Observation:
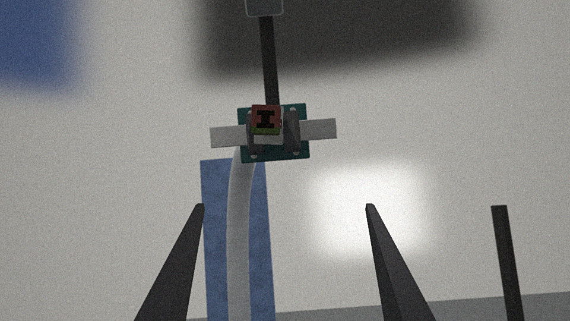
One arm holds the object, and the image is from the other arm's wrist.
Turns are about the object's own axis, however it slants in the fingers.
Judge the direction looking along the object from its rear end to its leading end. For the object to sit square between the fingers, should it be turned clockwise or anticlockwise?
Clockwise
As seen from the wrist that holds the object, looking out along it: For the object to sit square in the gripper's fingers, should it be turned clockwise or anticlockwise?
Clockwise
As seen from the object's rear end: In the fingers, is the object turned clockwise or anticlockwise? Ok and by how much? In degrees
6° anticlockwise
